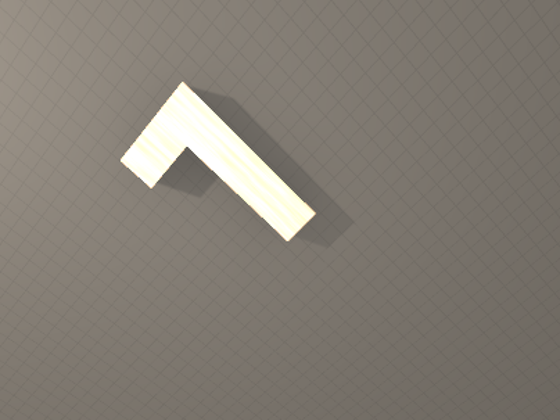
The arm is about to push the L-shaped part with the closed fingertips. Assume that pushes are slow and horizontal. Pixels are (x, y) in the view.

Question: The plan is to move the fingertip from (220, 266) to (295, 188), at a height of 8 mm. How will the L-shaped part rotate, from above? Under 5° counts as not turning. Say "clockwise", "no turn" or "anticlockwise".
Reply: anticlockwise
